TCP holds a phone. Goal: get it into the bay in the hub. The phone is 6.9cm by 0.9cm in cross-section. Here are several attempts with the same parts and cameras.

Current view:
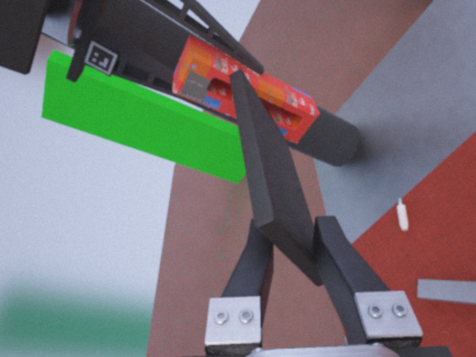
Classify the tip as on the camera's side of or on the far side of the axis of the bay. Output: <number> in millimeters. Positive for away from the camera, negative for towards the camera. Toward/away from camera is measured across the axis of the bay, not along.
3.9

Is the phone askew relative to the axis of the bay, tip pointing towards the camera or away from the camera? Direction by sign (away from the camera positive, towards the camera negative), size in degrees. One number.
-1
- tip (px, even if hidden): (260, 111)

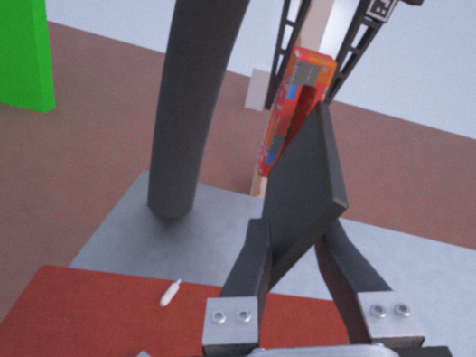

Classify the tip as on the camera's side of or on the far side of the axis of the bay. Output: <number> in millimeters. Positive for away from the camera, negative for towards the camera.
3.6

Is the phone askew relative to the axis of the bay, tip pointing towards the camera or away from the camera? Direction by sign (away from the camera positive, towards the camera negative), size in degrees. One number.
3
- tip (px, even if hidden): (296, 141)
